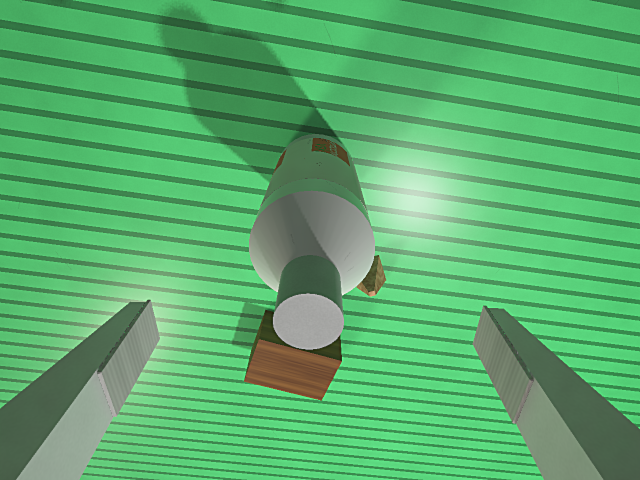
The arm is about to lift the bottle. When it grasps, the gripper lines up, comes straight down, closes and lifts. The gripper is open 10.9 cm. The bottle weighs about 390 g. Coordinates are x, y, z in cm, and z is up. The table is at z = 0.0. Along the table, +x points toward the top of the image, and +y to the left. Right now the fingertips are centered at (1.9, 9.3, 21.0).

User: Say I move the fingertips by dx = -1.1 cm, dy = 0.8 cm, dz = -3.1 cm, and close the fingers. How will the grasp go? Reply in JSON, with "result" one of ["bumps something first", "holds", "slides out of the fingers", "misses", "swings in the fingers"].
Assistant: {"result": "holds"}

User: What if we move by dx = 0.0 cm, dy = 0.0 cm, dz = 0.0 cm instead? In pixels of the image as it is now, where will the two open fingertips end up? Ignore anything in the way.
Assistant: (156, 319) and (478, 325)

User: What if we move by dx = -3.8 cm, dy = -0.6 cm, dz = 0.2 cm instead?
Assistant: (189, 400) and (474, 405)

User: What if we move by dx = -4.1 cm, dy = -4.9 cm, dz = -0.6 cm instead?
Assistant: (303, 390) and (572, 395)

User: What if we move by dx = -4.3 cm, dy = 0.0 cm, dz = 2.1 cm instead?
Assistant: (156, 459) and (475, 464)
